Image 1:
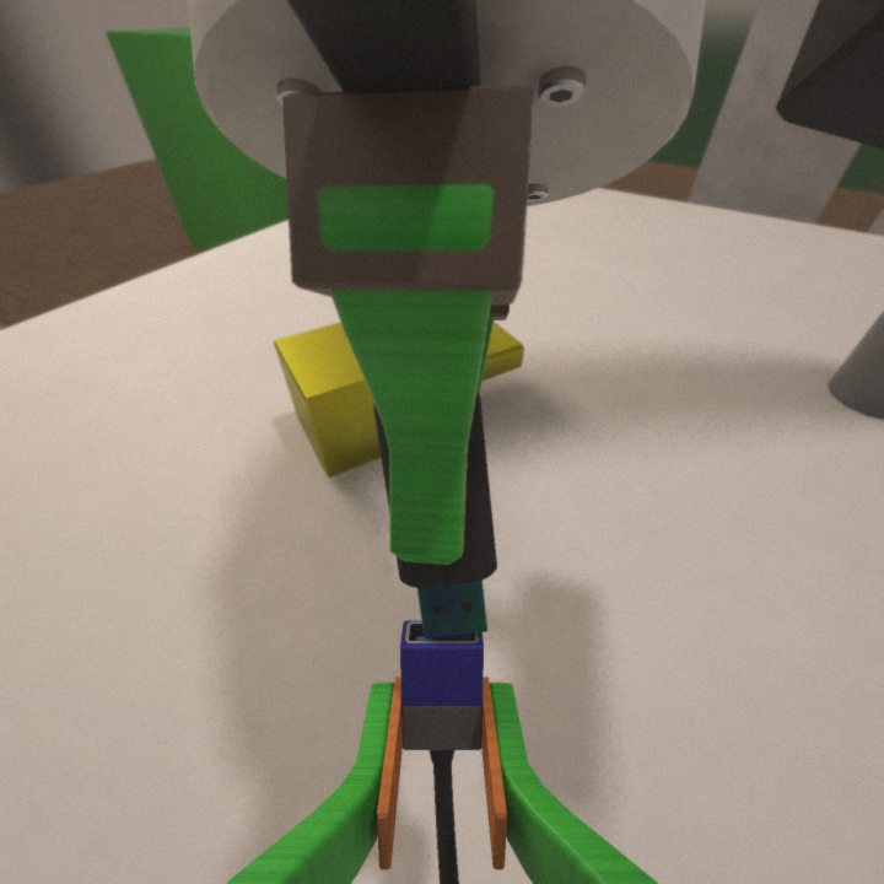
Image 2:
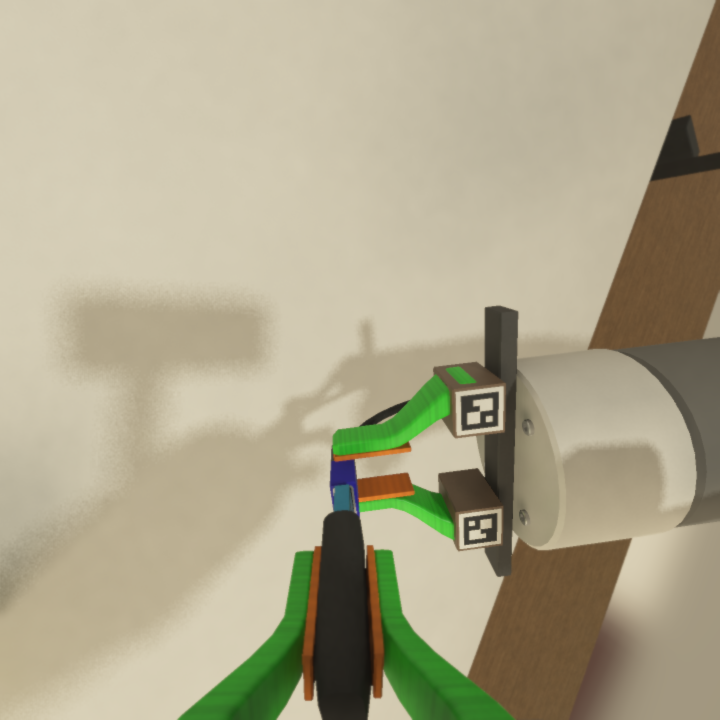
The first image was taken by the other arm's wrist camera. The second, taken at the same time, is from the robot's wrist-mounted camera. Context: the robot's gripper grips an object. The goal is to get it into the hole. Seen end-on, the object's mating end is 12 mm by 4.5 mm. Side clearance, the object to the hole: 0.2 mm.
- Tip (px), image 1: [455, 628]
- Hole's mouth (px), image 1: [441, 632]
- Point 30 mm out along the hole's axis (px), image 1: [441, 484]
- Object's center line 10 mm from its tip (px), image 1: [449, 581]
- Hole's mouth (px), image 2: [345, 504]
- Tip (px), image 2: [344, 499]
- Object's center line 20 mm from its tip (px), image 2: [344, 559]
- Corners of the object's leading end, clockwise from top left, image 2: [334, 485], [349, 483], [354, 513], [339, 514]
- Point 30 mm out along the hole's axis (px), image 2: [347, 594]
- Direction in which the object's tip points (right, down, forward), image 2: [-0.04, -0.40, 0.92]
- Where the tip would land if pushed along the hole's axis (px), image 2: [344, 497]
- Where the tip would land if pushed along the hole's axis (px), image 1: [455, 632]
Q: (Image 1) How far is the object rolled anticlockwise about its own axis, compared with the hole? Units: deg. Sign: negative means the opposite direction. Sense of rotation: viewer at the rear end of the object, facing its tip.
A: 1
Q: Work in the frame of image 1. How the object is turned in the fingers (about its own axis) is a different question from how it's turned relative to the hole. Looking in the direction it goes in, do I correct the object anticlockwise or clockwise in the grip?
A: clockwise
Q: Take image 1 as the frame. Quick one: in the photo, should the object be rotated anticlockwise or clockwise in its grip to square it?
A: It should be rotated clockwise in its grip.
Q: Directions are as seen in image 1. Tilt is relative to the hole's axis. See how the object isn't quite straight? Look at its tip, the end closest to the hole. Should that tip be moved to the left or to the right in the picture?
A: Left
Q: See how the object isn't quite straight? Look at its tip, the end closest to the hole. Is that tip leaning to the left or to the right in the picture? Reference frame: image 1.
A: Right
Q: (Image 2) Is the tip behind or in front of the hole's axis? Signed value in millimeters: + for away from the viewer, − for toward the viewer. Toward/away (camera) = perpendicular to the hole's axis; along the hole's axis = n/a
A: -3
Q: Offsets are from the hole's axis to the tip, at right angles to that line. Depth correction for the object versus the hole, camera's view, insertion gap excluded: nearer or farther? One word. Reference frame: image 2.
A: farther
